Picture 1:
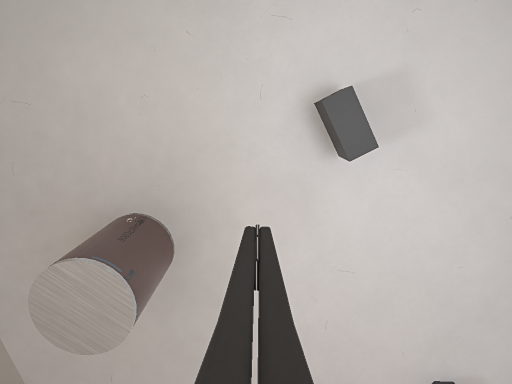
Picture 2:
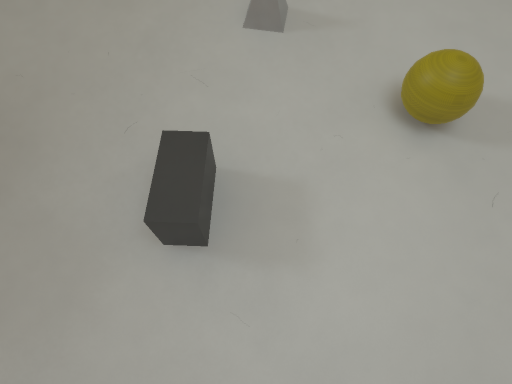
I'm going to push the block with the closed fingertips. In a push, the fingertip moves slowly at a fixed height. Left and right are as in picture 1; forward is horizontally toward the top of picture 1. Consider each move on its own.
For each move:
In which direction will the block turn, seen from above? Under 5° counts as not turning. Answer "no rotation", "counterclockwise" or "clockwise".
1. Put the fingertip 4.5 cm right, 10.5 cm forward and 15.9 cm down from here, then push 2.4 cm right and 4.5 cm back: no rotation
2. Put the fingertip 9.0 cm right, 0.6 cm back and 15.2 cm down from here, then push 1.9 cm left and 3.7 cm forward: clockwise
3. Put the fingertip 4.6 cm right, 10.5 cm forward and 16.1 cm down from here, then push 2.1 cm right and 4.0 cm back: no rotation
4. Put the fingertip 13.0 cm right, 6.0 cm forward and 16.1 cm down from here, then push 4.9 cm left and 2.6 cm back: clockwise
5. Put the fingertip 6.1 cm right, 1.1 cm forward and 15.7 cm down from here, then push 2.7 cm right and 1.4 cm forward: counterclockwise
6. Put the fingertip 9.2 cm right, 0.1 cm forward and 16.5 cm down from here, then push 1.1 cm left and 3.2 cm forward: no rotation
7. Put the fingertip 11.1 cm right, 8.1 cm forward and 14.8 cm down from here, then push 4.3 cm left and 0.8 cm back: counterclockwise
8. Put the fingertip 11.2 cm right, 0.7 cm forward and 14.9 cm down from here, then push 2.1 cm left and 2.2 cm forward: no rotation
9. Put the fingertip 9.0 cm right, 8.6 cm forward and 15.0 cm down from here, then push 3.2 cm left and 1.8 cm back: counterclockwise
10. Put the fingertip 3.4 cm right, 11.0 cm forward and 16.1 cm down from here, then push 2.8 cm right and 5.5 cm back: counterclockwise
